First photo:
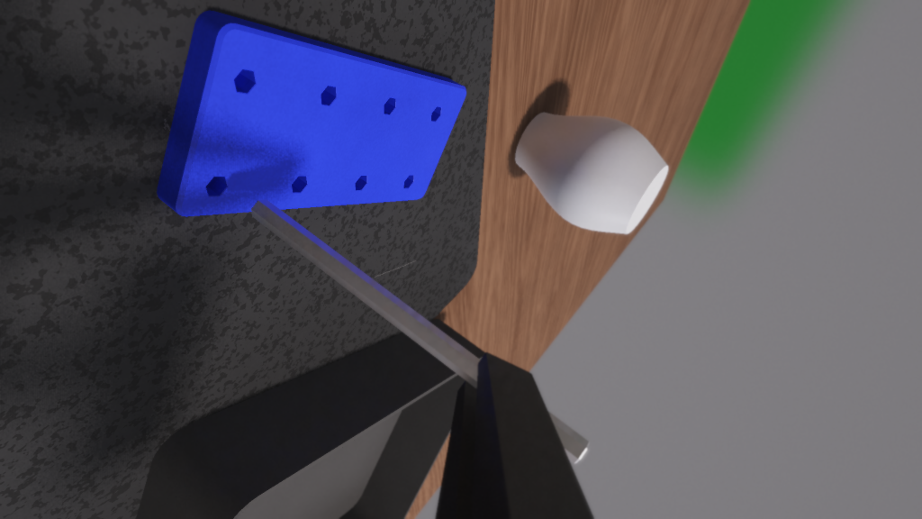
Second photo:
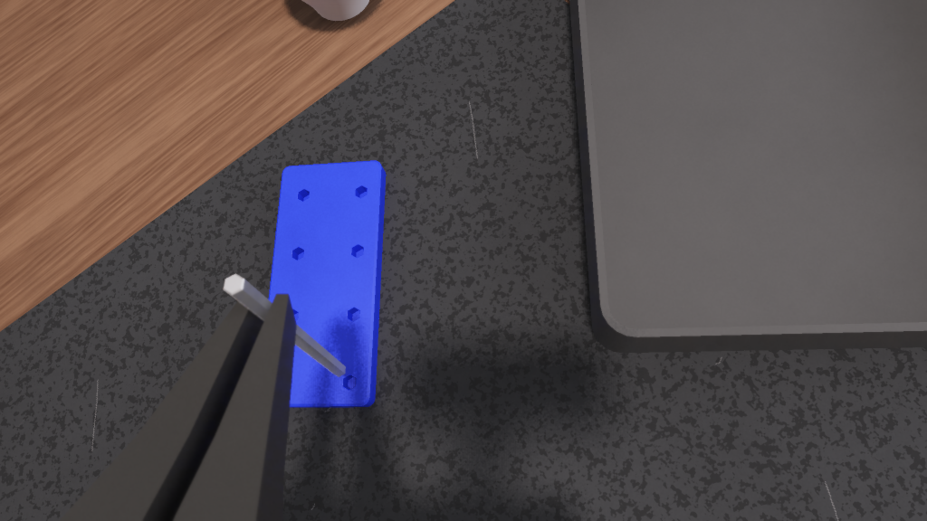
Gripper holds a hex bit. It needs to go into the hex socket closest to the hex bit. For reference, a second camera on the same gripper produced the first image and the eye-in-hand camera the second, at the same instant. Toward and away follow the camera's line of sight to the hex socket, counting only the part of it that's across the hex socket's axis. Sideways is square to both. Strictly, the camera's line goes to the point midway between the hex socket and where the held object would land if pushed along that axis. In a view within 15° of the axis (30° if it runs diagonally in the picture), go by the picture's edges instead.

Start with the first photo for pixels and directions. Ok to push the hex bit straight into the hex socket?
Not yet. Swing the hex bit's back end 7 degrees towards the camera, pivoting on its tip. Shift the hex bit 1.8 mm down in the image and 2.6 mm towards the camera. Then push it straight in.
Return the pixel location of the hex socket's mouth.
(217, 186)
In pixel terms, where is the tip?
(258, 207)
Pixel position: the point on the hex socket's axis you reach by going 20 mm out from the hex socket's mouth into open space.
(276, 231)
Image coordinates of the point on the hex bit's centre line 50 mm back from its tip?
(434, 341)
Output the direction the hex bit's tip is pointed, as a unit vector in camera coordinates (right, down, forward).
[-0.79, -0.56, 0.25]
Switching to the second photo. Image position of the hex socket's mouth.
(349, 382)
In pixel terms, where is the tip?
(339, 370)
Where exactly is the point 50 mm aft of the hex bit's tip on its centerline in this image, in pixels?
(290, 330)
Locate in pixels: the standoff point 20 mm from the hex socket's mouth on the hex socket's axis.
(329, 376)
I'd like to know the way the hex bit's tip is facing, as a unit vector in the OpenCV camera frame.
[0.06, 0.39, 0.92]
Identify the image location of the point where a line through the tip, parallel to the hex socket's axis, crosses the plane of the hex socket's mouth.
(349, 373)
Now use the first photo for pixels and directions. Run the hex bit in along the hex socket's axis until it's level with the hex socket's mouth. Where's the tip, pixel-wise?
(229, 185)
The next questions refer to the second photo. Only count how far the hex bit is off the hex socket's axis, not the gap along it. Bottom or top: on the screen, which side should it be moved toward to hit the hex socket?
bottom
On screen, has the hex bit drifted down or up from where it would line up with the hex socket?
Up
